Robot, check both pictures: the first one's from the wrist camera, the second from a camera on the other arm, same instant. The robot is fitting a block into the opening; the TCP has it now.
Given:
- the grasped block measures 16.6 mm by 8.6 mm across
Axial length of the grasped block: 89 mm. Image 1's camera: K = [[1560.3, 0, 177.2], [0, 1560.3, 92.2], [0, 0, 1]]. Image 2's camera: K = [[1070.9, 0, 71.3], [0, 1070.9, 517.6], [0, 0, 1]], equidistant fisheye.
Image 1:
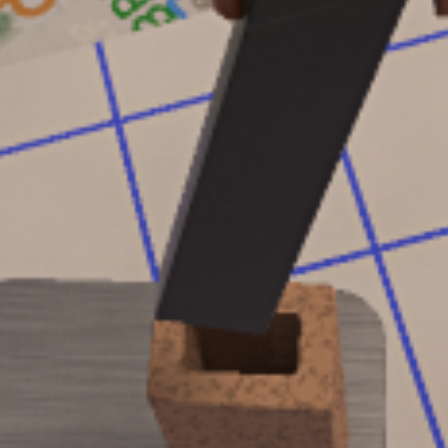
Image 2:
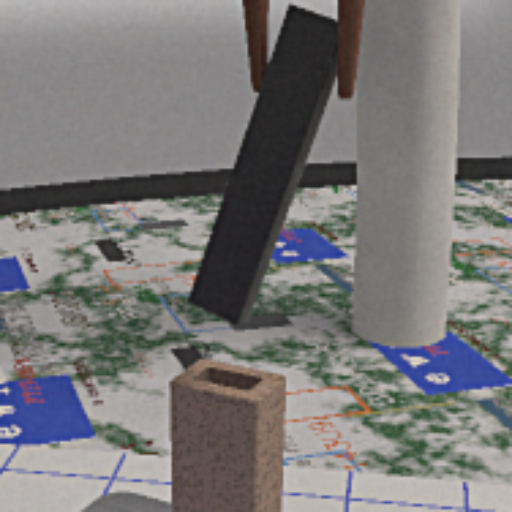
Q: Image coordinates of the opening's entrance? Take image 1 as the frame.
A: (241, 341)
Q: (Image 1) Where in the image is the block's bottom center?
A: (211, 303)
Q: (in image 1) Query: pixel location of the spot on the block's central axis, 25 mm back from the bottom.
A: (246, 206)
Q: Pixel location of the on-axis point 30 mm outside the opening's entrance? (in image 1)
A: (222, 268)
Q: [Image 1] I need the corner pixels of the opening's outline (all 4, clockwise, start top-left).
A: (186, 308), (301, 312), (298, 376), (180, 371)
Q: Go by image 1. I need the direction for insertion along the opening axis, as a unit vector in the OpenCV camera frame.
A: [0.12, 0.49, 0.86]
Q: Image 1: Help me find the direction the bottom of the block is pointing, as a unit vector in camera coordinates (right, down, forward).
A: [-0.17, 0.62, 0.76]
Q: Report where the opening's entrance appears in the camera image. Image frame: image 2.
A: (228, 378)
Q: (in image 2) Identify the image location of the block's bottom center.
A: (217, 311)
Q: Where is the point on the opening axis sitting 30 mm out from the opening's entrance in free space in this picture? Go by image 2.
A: (227, 281)
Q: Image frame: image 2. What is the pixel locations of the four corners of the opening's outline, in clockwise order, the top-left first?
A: (191, 379), (208, 366), (264, 378), (248, 391)
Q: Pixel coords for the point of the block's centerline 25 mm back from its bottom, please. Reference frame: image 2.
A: (246, 231)
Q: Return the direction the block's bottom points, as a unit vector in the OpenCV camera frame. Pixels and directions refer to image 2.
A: [-0.27, 0.83, 0.49]
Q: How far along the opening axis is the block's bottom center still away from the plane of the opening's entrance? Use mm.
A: 21 mm
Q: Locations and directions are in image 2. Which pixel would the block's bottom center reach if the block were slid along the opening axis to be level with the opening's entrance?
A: (218, 379)
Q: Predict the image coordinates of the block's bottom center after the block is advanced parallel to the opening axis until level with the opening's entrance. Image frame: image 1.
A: (225, 352)
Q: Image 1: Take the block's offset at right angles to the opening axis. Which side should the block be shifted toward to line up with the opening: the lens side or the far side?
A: the far side
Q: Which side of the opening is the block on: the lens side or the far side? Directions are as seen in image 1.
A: the lens side
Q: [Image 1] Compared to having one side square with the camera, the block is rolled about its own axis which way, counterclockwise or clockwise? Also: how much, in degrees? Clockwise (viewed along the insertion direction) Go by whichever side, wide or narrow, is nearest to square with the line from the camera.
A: 14° counterclockwise
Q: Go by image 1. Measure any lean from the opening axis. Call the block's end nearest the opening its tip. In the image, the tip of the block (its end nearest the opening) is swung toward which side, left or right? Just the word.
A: left
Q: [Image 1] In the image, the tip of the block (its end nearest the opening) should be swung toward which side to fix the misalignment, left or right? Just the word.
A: right
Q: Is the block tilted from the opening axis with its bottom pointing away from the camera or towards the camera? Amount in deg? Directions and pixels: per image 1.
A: 6° towards
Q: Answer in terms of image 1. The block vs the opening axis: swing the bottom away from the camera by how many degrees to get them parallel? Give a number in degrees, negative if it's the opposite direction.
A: 6
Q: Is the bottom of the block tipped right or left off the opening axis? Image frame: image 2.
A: Left
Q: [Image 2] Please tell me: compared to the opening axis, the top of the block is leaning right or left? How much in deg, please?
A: 19° right
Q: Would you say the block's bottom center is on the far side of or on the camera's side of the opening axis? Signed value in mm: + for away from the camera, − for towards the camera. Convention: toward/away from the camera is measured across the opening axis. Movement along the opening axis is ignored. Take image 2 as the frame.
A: -1
